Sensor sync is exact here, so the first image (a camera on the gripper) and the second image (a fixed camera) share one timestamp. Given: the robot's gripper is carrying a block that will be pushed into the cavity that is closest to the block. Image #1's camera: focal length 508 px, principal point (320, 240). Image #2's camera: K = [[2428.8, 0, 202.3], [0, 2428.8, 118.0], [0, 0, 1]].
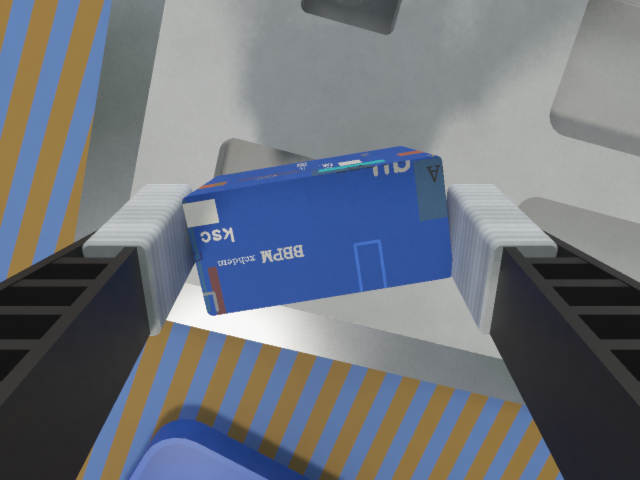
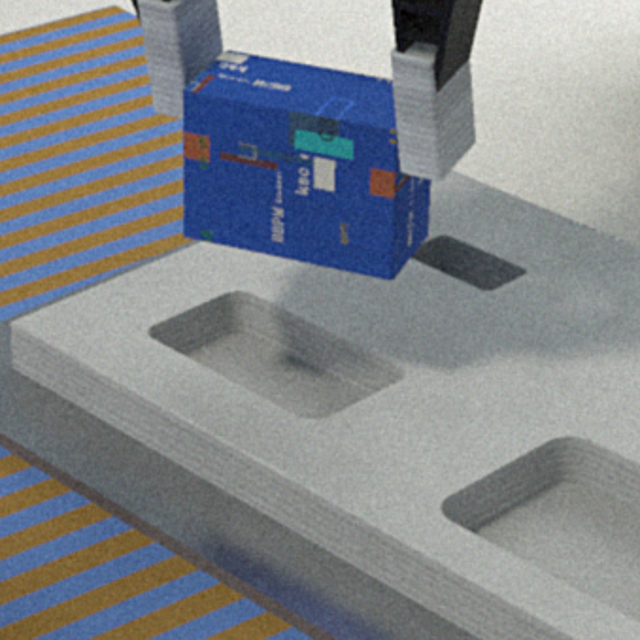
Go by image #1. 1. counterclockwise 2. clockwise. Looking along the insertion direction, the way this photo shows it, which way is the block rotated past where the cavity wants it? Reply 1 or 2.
1

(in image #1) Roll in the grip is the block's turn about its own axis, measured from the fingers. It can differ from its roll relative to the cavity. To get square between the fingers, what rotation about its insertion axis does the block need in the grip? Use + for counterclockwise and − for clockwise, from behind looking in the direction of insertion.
-9.1°

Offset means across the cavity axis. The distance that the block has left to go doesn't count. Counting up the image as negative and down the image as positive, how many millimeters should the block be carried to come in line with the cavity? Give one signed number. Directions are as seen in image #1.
+4.5 mm

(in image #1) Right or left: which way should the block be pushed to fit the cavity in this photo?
It should be pushed to the left.

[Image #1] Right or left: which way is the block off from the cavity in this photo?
It's off to the right.

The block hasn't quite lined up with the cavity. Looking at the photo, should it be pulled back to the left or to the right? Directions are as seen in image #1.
It should be pulled back to the left.
